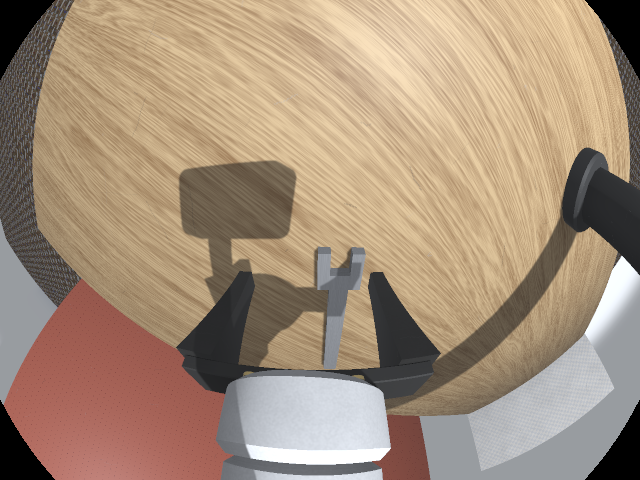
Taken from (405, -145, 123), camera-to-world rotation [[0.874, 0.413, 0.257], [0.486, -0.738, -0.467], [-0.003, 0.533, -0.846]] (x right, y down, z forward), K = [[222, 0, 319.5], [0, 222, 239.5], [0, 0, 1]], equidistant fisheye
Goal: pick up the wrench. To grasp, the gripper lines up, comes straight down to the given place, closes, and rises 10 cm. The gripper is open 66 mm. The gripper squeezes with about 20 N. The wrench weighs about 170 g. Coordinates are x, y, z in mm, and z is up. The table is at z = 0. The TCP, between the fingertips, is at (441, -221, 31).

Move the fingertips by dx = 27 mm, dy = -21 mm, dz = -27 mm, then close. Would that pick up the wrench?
Yes
